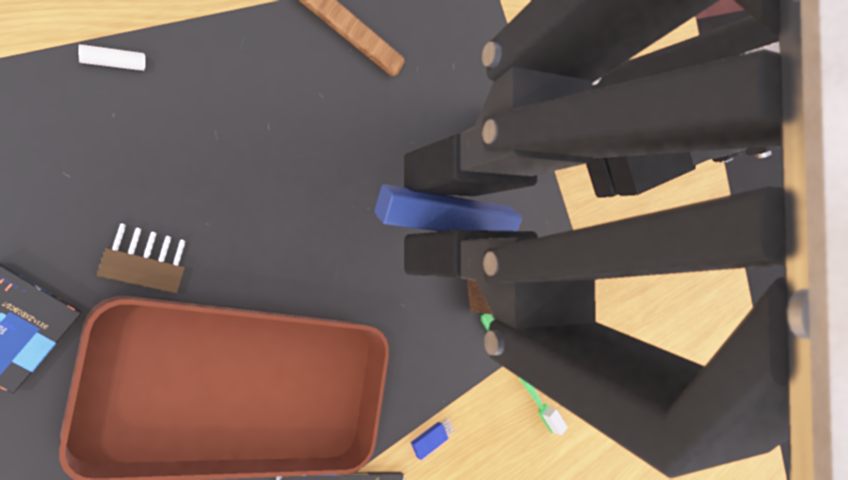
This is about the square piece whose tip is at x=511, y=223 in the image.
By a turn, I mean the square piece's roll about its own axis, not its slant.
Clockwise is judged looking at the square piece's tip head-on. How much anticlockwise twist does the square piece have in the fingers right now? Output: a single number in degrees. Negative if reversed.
27
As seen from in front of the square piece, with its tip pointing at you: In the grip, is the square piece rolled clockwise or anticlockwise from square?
Anticlockwise
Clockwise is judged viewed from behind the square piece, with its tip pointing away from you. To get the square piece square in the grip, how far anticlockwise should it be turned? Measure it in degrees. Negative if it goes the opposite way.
27
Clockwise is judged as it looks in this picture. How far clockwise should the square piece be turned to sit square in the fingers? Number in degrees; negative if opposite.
-27
